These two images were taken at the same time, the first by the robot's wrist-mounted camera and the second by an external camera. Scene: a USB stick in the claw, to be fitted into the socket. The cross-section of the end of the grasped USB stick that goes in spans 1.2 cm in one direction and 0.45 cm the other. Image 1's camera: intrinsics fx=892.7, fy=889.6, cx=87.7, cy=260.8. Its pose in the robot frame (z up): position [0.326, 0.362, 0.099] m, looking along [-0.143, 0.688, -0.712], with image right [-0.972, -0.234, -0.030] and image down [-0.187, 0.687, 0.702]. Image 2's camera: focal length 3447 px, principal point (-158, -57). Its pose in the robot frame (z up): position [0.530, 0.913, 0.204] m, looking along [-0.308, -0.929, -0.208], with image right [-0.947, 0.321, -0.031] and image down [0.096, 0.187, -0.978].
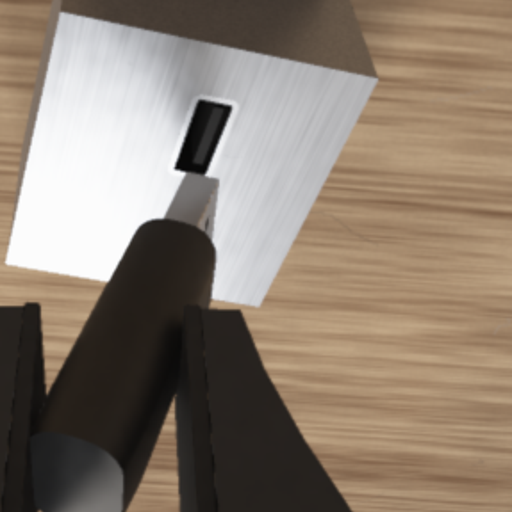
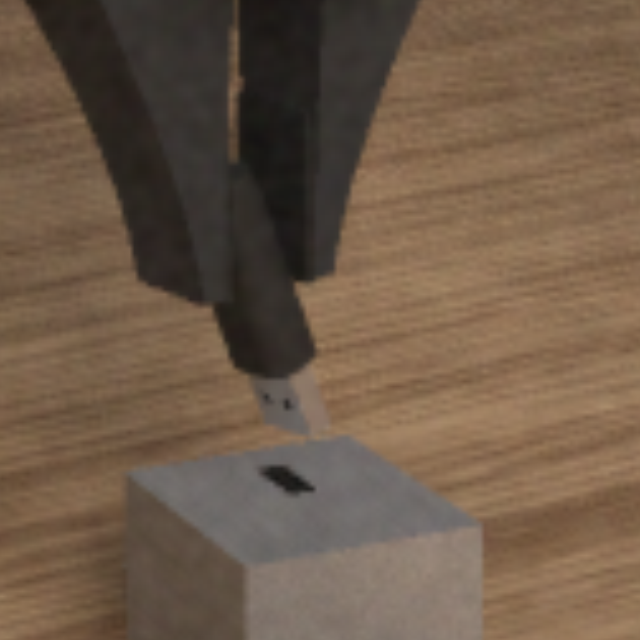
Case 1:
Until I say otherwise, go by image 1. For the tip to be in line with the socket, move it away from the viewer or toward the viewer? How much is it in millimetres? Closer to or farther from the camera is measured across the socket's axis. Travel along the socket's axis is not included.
3.8 mm toward
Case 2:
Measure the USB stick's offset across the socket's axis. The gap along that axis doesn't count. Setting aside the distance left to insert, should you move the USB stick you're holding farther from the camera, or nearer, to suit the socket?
Nearer
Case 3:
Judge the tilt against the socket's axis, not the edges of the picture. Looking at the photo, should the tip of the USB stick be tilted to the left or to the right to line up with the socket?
To the left.
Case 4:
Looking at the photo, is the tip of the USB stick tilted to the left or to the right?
To the right.
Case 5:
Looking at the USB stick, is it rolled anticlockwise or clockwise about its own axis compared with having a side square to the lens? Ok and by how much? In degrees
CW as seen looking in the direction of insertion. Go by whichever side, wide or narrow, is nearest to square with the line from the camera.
15 deg anticlockwise
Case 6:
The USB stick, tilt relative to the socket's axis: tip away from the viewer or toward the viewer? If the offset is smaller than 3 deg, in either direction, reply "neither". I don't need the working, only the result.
Away
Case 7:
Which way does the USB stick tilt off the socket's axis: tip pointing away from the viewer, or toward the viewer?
Away
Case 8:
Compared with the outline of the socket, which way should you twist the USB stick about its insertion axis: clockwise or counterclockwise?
Twist it clockwise.
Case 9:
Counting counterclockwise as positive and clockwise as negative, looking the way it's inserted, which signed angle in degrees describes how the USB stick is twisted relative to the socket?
13°
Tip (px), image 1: (198, 212)
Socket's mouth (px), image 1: (202, 138)
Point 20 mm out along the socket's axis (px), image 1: (212, 239)
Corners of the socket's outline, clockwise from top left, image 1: (198, 98), (234, 105), (205, 176), (172, 170)
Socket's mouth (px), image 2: (286, 479)
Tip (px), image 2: (298, 424)
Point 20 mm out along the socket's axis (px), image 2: (285, 361)
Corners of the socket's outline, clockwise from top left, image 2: (255, 469), (282, 464), (317, 489), (290, 494)
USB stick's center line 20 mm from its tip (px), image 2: (260, 317)
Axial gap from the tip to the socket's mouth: 10.6 mm
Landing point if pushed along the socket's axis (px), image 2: (298, 487)
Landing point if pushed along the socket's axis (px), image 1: (194, 161)
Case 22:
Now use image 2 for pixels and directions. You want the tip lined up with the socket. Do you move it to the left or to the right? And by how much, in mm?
2.0 mm left
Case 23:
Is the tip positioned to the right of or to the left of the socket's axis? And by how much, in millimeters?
2.0 mm right
